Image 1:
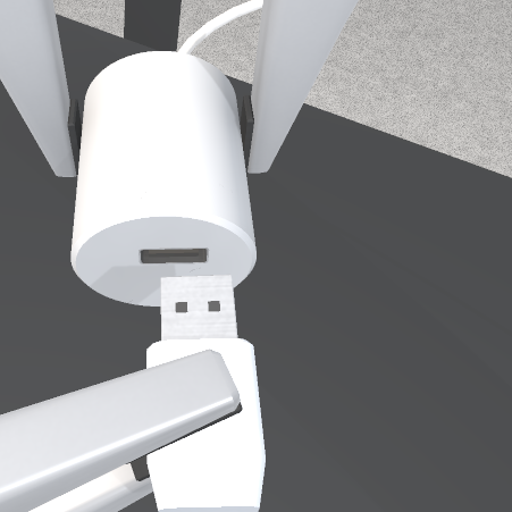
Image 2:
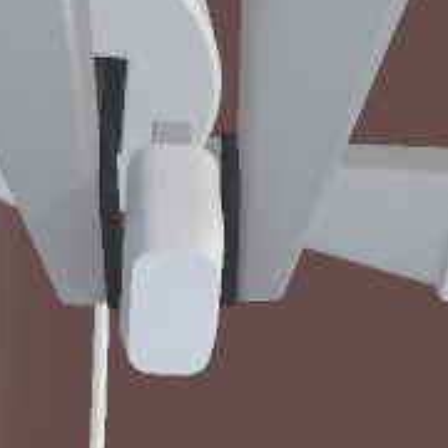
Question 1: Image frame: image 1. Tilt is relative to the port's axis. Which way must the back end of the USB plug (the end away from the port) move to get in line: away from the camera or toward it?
Toward it

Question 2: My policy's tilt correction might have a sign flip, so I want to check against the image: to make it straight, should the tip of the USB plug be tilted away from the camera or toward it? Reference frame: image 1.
The tip should be tilted away from the camera.

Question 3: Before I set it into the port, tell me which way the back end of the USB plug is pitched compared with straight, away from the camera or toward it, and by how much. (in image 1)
Away from the camera by 2°

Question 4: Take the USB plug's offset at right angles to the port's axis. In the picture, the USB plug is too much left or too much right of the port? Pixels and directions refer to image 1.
Too much right

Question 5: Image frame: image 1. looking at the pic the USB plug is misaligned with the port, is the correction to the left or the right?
to the left

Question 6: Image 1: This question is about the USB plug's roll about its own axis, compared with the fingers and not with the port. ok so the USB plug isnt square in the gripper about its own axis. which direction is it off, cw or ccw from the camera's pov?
cw

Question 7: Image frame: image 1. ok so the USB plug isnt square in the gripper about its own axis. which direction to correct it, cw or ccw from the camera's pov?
ccw

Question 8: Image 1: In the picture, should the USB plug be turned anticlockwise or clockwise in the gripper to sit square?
anticlockwise

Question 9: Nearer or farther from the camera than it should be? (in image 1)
nearer

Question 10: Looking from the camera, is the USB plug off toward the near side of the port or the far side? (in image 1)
Near side
